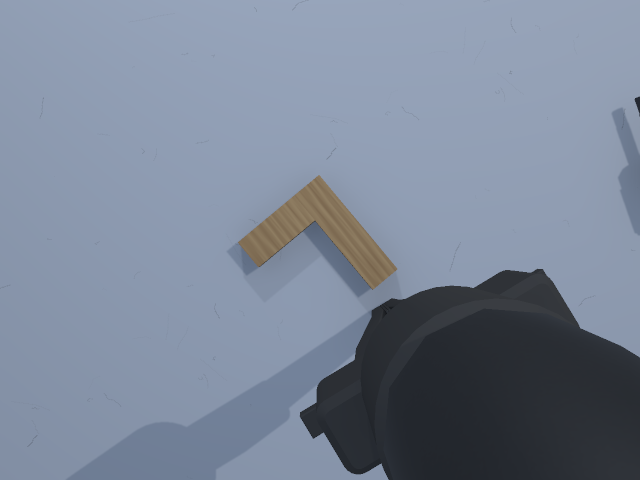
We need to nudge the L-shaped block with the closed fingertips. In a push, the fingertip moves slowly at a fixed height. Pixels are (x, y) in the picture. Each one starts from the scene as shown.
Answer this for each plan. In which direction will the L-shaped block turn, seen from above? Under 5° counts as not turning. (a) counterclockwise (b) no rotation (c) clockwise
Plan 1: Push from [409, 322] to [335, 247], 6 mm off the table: b
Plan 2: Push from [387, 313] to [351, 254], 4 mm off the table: a
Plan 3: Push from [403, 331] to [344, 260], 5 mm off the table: b
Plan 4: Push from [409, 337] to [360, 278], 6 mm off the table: b
